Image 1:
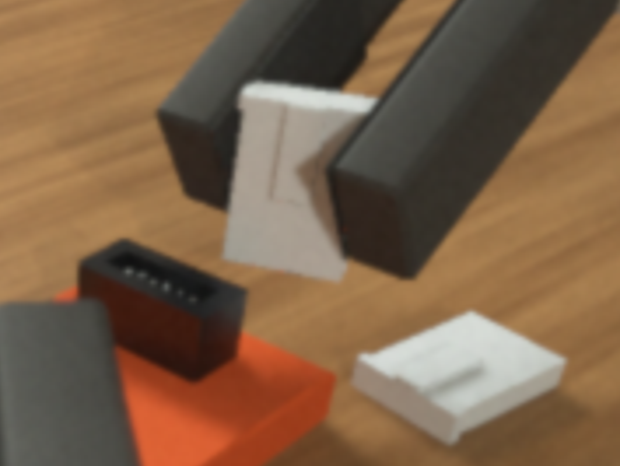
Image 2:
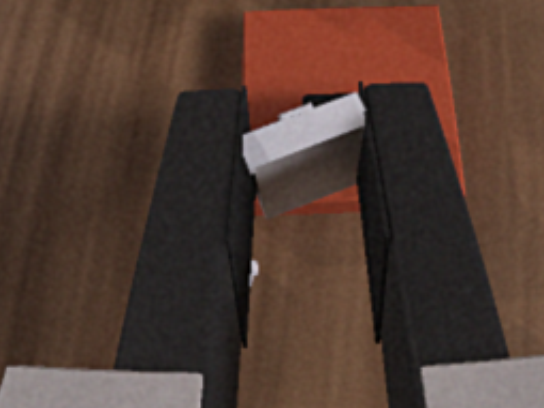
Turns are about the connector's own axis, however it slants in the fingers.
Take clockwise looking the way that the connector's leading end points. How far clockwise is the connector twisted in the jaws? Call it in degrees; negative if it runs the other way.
-20
